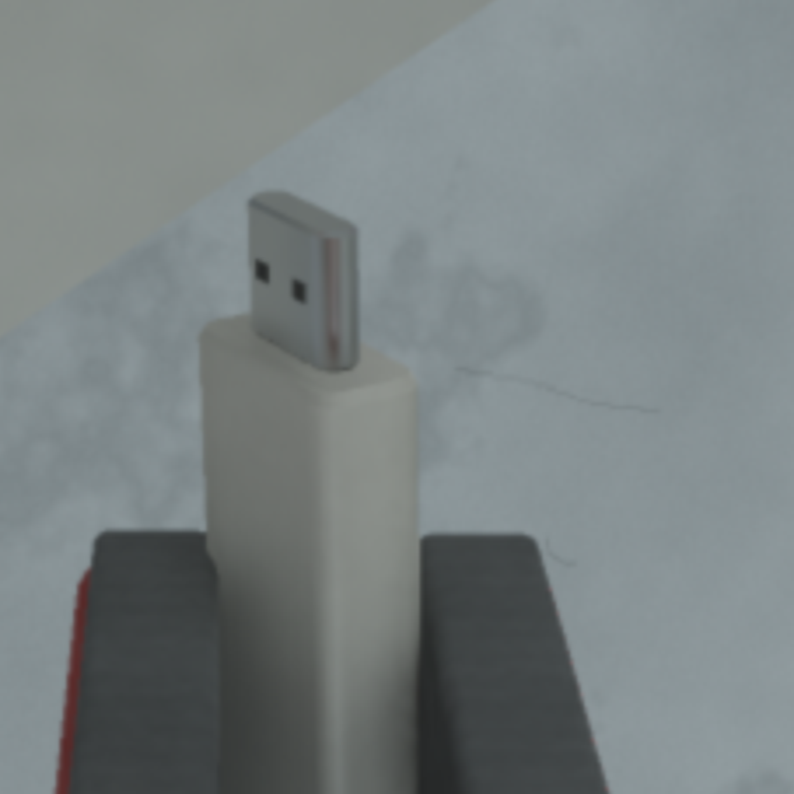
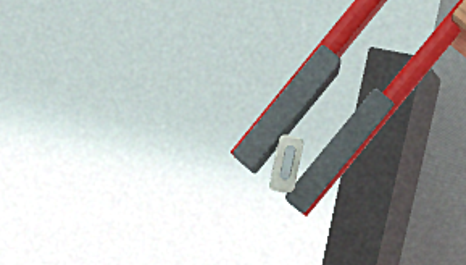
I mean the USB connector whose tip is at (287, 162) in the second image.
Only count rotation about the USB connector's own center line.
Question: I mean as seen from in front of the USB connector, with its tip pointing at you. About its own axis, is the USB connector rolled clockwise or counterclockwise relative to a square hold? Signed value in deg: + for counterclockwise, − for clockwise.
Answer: +28
